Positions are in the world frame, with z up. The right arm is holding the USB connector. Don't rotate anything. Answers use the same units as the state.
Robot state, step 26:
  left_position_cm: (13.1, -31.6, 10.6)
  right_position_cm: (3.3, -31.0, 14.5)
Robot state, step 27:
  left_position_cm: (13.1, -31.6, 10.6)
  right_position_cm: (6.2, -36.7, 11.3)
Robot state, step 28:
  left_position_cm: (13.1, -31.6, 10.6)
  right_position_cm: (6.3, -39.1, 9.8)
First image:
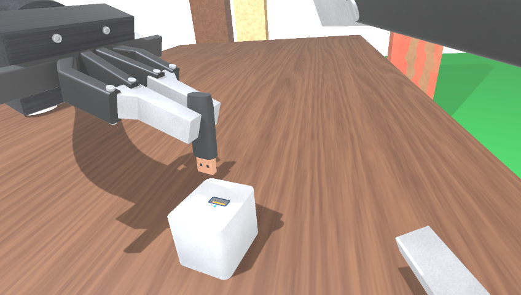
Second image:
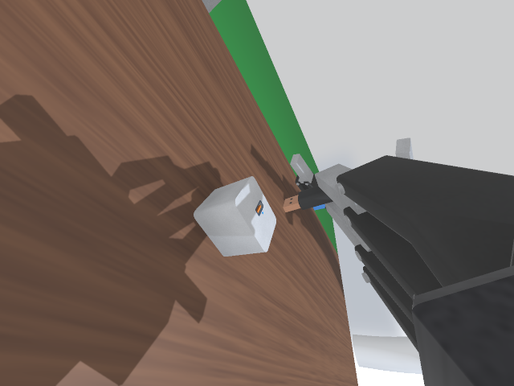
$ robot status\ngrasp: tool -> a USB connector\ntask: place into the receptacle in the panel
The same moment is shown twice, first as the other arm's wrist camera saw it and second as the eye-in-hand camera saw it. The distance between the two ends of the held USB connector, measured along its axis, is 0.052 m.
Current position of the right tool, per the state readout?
(6.3, -39.1, 9.8)
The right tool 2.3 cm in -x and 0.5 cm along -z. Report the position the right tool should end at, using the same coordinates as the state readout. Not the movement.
(4.0, -39.1, 9.3)
